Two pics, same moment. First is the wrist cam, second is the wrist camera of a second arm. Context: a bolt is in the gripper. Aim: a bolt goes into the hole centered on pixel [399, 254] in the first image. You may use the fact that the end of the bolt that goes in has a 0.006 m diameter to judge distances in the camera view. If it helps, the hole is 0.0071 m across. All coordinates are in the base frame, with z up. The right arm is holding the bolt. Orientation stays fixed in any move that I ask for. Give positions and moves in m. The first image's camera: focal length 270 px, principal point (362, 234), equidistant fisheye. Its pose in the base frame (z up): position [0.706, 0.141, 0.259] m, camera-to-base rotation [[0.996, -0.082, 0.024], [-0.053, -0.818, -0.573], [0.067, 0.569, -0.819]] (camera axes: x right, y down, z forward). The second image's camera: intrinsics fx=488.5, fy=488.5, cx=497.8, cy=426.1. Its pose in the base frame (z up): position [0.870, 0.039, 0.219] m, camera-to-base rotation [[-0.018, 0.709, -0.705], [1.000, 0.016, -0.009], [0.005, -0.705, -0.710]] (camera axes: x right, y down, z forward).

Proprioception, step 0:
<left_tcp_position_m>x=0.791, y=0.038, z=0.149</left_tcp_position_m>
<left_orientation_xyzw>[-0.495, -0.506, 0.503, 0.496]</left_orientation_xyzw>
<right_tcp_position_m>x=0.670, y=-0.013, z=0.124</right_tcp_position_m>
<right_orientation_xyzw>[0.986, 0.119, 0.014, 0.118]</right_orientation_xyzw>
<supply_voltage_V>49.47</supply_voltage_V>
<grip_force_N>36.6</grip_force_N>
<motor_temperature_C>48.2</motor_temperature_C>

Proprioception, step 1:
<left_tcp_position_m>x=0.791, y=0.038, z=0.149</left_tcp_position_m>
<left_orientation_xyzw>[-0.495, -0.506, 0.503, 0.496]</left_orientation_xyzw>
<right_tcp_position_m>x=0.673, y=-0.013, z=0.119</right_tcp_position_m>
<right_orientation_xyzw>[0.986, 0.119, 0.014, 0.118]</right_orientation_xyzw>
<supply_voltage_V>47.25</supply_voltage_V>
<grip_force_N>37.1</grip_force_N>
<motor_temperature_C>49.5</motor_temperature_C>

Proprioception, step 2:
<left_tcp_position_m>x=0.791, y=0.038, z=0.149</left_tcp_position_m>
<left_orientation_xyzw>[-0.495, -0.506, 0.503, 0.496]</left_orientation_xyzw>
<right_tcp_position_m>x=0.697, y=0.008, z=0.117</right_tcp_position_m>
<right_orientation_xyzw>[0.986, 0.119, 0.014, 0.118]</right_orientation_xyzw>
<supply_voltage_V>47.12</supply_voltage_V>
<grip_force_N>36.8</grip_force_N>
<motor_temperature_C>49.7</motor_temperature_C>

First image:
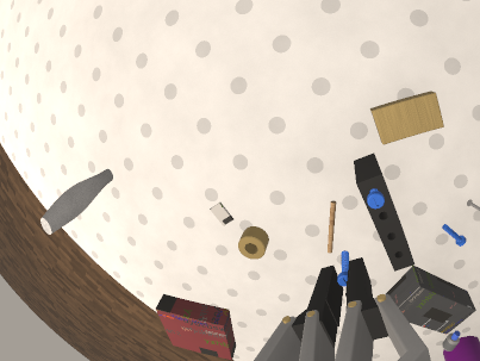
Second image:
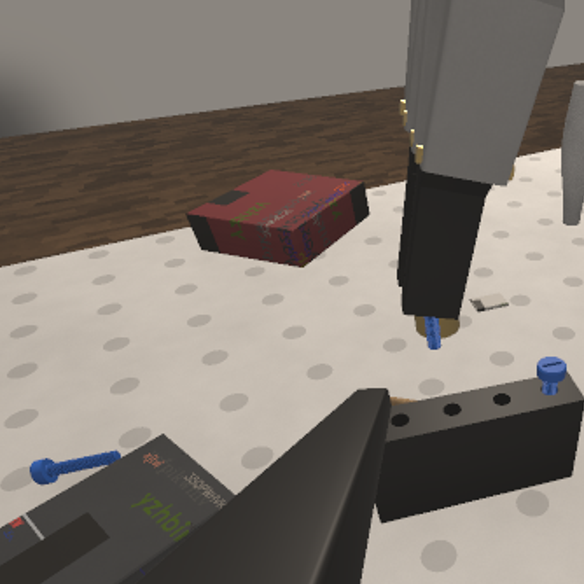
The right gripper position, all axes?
x=0.697, y=0.008, z=0.117

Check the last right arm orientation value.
[0.986, 0.119, 0.014, 0.118]

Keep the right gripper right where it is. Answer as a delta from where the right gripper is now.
x=0.000, y=0.000, z=0.000
